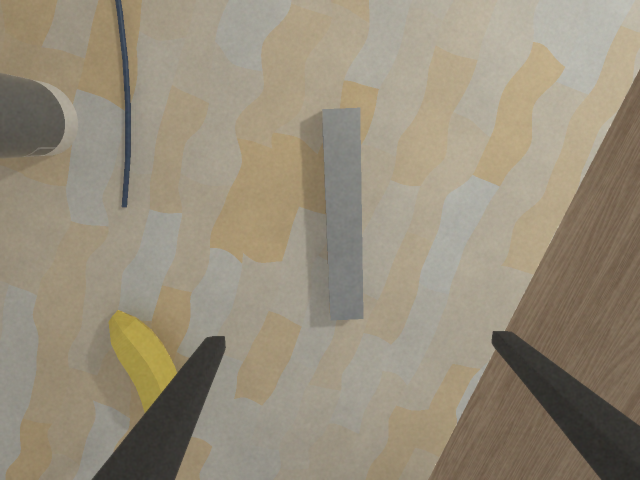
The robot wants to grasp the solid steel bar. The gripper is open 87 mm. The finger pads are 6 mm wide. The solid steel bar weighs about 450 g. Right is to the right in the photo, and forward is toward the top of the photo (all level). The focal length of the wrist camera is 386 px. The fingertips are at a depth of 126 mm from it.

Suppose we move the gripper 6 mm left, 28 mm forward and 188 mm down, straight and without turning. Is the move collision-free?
No
